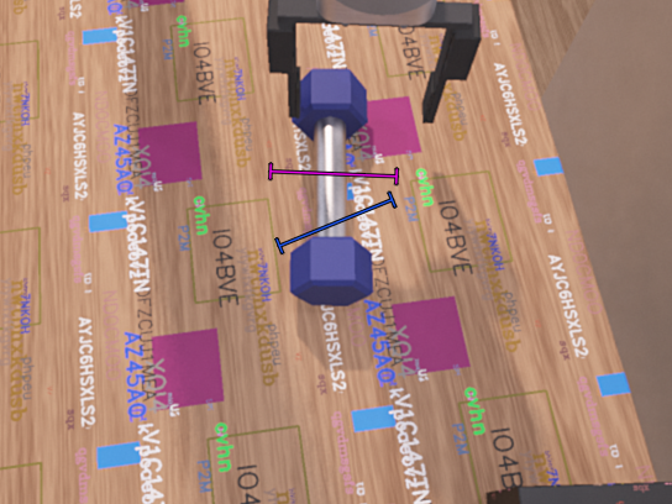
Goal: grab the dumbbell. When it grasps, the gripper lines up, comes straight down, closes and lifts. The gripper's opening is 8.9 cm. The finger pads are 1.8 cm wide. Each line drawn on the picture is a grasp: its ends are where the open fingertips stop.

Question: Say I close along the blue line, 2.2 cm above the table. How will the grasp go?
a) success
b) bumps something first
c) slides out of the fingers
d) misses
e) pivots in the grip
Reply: e
